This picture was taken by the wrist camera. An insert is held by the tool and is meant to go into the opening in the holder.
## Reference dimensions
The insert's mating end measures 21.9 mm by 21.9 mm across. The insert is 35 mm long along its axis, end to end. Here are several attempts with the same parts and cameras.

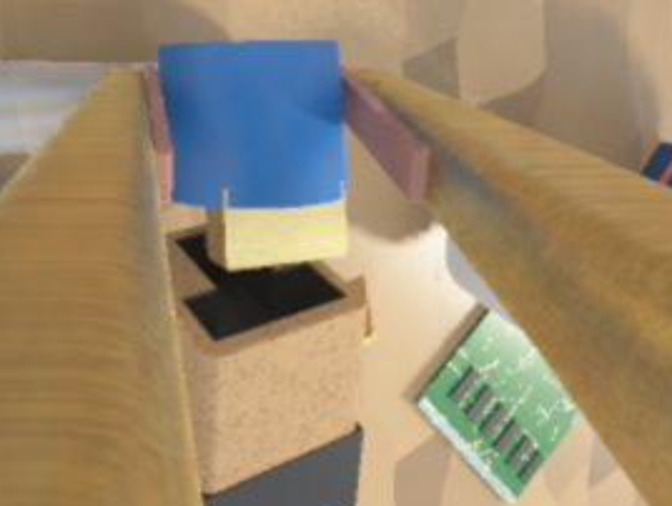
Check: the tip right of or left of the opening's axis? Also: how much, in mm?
Right, 3 mm

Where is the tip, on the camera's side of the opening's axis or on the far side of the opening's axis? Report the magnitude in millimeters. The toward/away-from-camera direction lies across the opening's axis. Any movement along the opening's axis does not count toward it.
Far side, 2 mm

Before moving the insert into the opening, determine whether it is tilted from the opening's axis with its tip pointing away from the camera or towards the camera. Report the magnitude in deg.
Towards, 18 degrees

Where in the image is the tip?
x=255, y=246

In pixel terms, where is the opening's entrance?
x=238, y=271

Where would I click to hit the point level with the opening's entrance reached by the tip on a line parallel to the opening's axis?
x=254, y=265

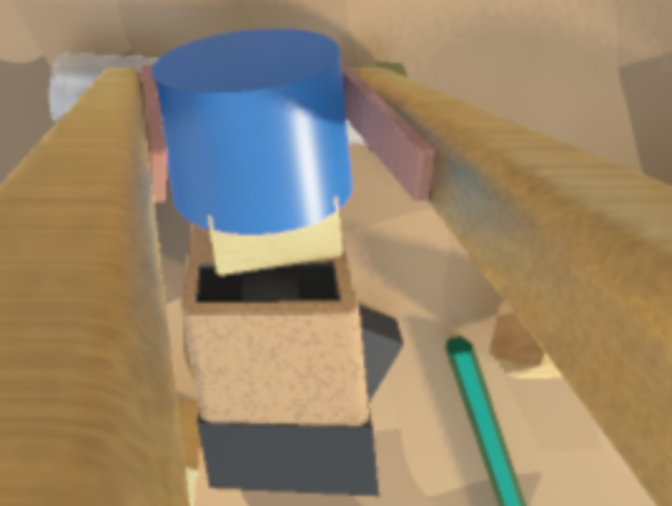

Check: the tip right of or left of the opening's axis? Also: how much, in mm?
Right, 1 mm

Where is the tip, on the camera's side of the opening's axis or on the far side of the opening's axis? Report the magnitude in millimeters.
Camera's side, 3 mm

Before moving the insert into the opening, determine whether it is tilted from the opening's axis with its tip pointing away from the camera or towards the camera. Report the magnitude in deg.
0 degrees

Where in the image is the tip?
x=266, y=229

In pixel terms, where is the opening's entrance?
x=264, y=255

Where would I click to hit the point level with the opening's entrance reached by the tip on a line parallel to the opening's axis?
x=271, y=264

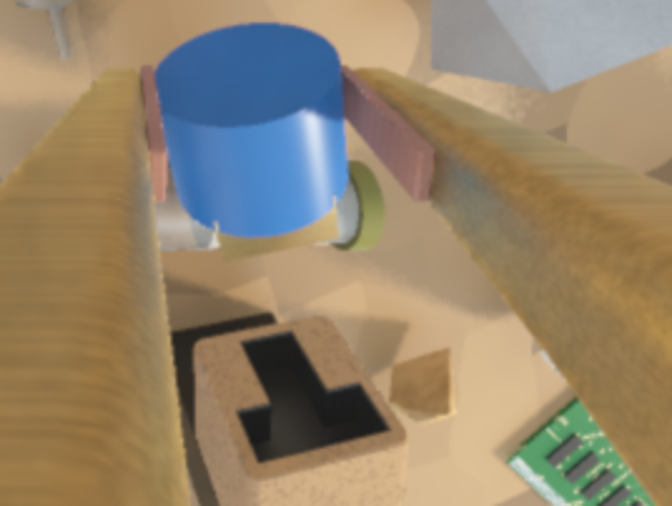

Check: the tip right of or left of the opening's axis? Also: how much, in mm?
Left, 7 mm

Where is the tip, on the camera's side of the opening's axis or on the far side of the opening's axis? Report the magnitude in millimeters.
Far side, 13 mm

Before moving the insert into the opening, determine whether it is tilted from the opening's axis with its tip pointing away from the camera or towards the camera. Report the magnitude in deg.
Away, 15 degrees

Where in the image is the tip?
x=265, y=208

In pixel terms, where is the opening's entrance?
x=293, y=386

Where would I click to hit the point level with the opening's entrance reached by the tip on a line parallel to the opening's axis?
x=261, y=328

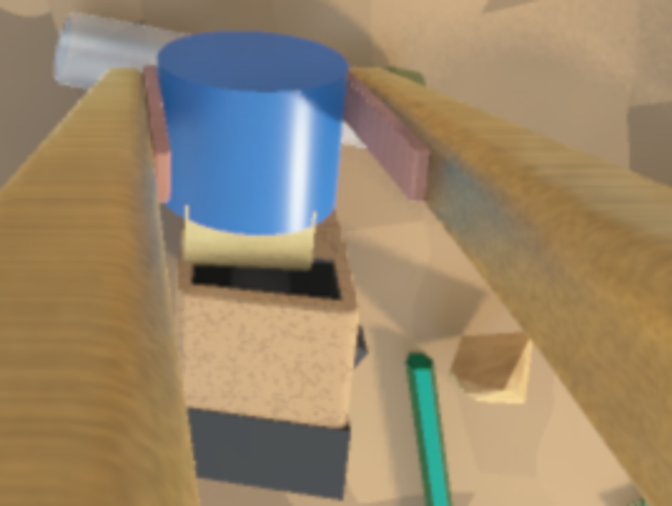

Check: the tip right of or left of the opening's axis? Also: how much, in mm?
Left, 4 mm

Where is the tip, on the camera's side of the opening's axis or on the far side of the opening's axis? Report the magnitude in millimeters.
0 mm

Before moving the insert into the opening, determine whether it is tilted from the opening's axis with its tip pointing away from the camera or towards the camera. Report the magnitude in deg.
0 degrees

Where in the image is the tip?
x=242, y=230

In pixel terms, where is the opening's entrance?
x=262, y=245

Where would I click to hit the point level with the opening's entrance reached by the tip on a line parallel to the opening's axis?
x=241, y=242

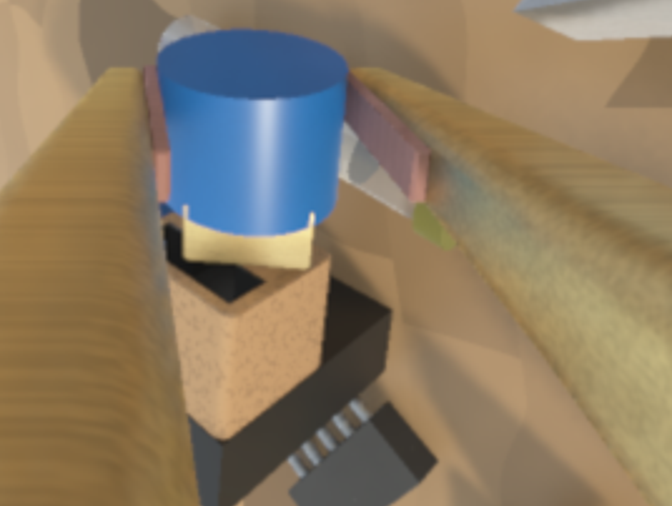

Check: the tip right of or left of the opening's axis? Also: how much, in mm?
Right, 4 mm

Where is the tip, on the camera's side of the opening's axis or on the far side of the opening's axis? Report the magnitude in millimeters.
Camera's side, 2 mm

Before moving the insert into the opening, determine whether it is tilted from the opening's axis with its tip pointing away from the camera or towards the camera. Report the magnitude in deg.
Away, 9 degrees

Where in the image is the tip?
x=244, y=226

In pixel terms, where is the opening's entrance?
x=222, y=245

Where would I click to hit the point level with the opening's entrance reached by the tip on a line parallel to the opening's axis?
x=242, y=254

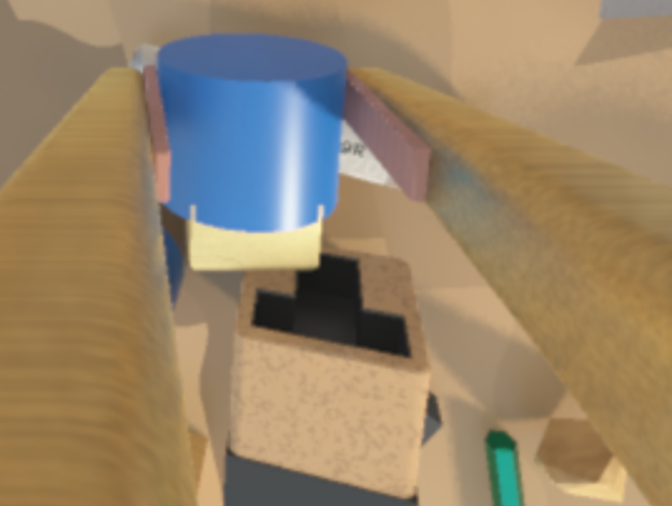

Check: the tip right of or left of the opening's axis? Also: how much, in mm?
Left, 16 mm

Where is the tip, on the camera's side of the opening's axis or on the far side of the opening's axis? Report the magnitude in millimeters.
0 mm

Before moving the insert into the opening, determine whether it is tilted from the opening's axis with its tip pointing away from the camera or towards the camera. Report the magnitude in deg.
Towards, 1 degree

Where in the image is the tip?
x=242, y=234

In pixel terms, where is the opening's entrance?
x=328, y=293

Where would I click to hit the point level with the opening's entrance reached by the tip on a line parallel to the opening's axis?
x=240, y=277

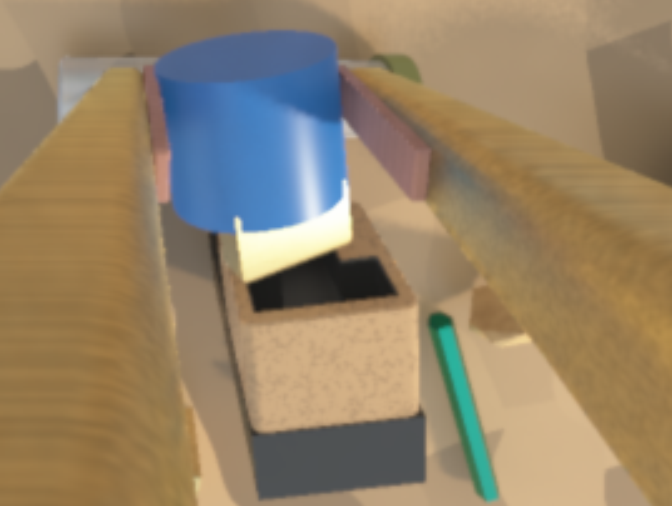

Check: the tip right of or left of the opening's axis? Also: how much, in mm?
Left, 7 mm

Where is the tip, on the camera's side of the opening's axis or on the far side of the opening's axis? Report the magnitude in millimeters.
Camera's side, 4 mm

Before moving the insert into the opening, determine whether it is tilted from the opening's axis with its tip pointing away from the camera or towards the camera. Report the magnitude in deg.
Towards, 7 degrees

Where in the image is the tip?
x=264, y=235

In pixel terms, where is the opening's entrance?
x=306, y=255

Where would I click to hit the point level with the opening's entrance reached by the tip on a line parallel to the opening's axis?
x=267, y=271

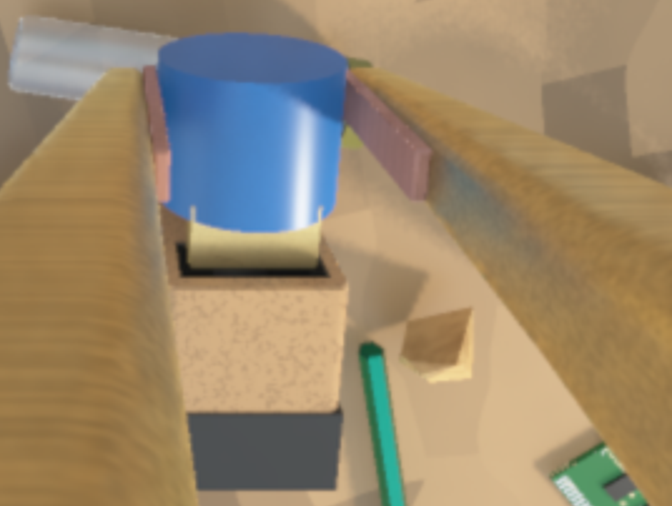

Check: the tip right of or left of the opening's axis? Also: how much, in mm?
0 mm

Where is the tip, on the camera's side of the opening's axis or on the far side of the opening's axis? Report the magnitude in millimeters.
0 mm

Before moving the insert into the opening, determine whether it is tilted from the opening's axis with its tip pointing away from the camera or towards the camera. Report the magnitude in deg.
0 degrees

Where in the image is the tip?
x=241, y=234

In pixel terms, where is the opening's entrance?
x=241, y=234

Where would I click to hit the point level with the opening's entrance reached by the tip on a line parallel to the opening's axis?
x=241, y=234
